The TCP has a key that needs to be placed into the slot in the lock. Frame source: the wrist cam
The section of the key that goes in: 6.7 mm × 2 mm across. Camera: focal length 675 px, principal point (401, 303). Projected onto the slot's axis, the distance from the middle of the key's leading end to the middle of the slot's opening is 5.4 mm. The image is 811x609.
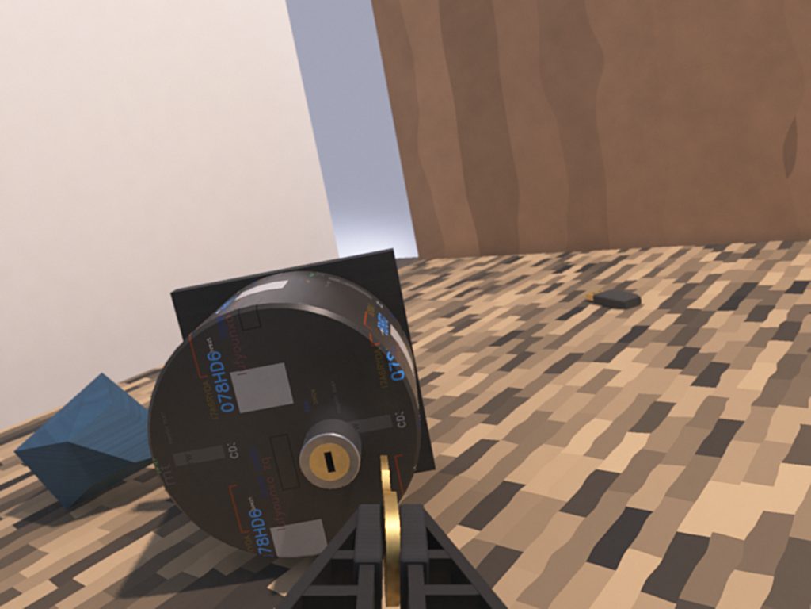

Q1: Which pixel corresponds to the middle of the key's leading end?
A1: (383, 458)
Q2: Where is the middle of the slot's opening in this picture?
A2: (329, 462)
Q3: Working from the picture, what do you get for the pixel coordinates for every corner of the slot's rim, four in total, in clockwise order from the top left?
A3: (323, 452), (331, 451), (335, 471), (328, 472)
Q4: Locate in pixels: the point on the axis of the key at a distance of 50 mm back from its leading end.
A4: (392, 561)
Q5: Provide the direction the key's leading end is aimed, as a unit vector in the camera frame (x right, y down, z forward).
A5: [-0.06, -0.26, 0.96]
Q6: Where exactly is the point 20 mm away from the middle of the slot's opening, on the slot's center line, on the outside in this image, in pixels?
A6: (323, 493)
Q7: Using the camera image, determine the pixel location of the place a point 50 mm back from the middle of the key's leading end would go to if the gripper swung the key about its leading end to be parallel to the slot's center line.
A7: (381, 554)
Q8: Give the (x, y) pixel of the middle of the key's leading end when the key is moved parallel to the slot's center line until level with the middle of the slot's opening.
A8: (383, 450)
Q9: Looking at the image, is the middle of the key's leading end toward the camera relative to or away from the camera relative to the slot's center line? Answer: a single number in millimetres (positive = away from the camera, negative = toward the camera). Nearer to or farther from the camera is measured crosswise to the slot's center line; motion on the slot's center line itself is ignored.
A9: -6
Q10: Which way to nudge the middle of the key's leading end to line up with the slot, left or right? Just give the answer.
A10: left
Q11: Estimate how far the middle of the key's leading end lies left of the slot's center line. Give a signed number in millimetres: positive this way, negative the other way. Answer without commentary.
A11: -16
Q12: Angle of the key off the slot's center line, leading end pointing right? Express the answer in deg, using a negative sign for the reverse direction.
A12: -3
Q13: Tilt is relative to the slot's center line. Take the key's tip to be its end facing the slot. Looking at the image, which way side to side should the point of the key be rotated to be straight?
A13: Right
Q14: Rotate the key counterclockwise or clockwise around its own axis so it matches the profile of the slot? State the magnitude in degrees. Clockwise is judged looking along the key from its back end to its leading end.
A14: counterclockwise, 11 deg
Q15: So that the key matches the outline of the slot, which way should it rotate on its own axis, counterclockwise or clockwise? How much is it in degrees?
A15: counterclockwise, 11 deg
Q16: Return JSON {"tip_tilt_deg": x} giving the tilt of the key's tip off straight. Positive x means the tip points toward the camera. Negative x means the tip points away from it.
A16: {"tip_tilt_deg": 2}
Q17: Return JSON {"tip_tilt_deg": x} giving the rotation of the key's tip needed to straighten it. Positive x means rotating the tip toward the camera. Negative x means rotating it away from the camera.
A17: {"tip_tilt_deg": -2}
